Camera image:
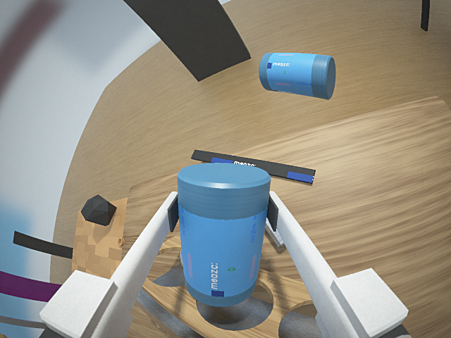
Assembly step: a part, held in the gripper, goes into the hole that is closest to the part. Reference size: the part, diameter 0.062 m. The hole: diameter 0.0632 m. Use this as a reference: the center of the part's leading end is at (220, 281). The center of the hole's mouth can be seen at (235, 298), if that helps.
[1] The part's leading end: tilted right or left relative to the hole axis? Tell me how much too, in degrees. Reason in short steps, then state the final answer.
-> Leading end at (220, 281)
50 mm back along its center line: (221, 235)
If it were straight, that would be at (219, 235)
The difference has a component of 2.5 px right
At about 1.33 px/mm, that's 2.5 / 1.33 = 1.9 mm
Its tail end leans asin(1.9 / 50) = 2° that way, so its leading end points left
Final answer: Left, 2 degrees
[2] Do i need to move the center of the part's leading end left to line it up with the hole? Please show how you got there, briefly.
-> Leading end at (220, 281), hole at (235, 298)
Gap along the axis ≈ 1.2 mm
Pushed straight in, it lands at (220, 282)
Its miss has a component of 14.8 px left
Scale that way ≈ 1.18 px/mm
Offset = 14.8 / 1.18 = 12.5 mm
Final answer: No
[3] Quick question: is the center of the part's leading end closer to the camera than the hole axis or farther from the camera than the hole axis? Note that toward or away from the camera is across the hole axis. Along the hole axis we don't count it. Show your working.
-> Leading end at (220, 281), hole at (235, 298)
Gap along the axis ≈ 1.2 mm
Pushed straight in, it lands at (220, 282)
Its miss has a component of 16.7 px farther from the camera
Scale that way ≈ 0.84 px/mm
Offset = 16.7 / 0.84 = 19.9 mm
Final answer: Farther
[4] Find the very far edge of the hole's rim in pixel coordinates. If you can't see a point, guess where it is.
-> (234, 273)
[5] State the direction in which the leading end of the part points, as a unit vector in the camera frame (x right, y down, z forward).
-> [-0.04, 0.97, 0.23]
